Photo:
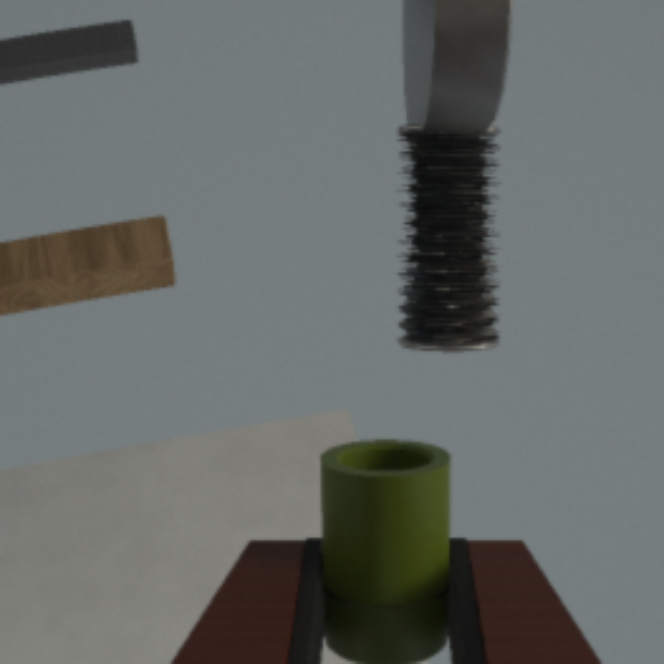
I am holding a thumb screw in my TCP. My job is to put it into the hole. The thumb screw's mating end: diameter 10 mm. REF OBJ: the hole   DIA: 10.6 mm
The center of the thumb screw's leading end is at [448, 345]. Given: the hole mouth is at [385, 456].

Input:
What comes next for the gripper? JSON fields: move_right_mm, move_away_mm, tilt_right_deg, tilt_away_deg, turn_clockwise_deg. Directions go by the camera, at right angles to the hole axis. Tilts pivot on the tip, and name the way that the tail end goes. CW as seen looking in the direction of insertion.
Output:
{"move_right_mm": -6.6, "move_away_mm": 20.7, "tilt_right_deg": 0, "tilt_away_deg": -3, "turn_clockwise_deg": 0}

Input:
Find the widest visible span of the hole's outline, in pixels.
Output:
90

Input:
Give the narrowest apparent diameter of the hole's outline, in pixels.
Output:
25

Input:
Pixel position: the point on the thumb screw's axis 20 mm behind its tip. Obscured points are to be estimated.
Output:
[449, 134]

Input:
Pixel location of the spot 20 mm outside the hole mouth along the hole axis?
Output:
[384, 286]

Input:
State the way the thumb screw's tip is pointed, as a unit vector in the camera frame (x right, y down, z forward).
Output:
[0.00, 0.96, 0.29]

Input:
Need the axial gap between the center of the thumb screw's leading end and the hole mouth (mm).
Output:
17.1

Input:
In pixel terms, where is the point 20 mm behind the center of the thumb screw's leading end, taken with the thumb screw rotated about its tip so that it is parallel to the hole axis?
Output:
[450, 133]

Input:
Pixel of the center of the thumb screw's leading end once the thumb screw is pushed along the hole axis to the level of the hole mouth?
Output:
[446, 515]
